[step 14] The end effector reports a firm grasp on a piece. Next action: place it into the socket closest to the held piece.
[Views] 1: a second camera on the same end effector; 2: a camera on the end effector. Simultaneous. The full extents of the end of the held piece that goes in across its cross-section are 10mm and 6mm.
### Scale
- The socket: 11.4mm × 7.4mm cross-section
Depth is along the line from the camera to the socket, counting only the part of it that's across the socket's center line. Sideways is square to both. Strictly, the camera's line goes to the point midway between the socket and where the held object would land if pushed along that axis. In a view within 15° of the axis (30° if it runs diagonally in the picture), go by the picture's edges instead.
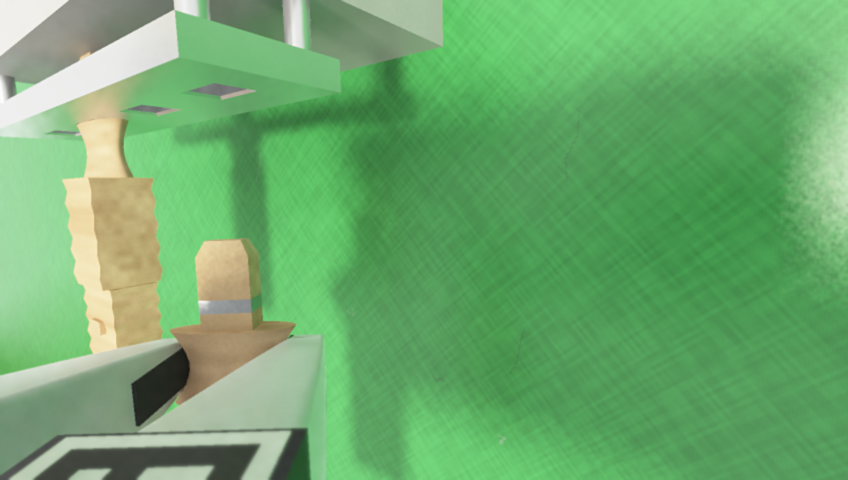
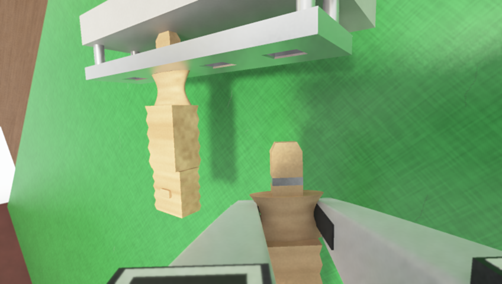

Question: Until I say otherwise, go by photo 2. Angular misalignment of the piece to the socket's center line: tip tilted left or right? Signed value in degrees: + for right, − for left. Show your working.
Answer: Tip at [285, 141]
30 mm back along its center line: [287, 228]
If it were straight, that would be at [285, 227]
The difference has a component of 1.6 px right
At about 2.92 px/mm, that's 1.6 / 2.92 = 0.5 mm
Its back end leans asin(0.5 / 30) = 1° that way, so its tip points left
Answer: -1

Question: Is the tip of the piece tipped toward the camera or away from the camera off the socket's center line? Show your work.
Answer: If it were straight, the piece would be seen about 97° from end-on
It's seen about 95° from end-on
Its back end leans 97 - 95 = 2° toward the camera, so its tip points away from the camera
Answer: Away

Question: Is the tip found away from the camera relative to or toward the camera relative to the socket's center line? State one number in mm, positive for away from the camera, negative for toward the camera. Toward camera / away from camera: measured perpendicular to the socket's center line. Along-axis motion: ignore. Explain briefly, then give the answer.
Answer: Photo 2: tip at [285, 141], socket at [284, 54]
Photo 1: tip at [226, 239], socket at [218, 92]
Let g be the gap along the axis, d the offset away from photo 2's camera, and s the offset to the right in photo 2
s ≈ 0.2 mm
In photo 2 it looks 27.7 mm out along the axis: 0.98 g + 0.2 d = 27.7
In photo 1 it looks -0.5 mm across the axis (right is positive): 0.53 d + 0.85 s = -0.5
Solving: g = 28.5 mm, d = -1.3 mm
Answer: -1.3

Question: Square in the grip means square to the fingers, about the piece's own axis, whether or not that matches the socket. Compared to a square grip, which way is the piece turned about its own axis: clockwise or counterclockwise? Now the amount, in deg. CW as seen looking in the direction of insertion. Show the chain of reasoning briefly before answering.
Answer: Across its tip, its midline runs from [274, 142] to [295, 141]
Square in the fingers, that would run from [274, 142] to [295, 141]
So it's rolled about 0°
Answer: 0°

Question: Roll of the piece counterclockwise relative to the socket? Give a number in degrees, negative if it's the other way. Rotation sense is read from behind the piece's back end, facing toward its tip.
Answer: -37
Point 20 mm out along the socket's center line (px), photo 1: [226, 196]
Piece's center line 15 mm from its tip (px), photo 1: [232, 314]
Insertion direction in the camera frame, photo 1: [-0.02, -0.99, -0.13]
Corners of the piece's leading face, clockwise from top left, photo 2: [274, 141], [294, 141], [297, 142], [275, 142]
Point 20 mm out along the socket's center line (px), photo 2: [284, 116]
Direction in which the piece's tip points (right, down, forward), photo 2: [-0.03, -1.00, -0.09]
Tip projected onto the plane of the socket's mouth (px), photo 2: [285, 53]
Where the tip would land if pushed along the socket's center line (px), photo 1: [215, 90]
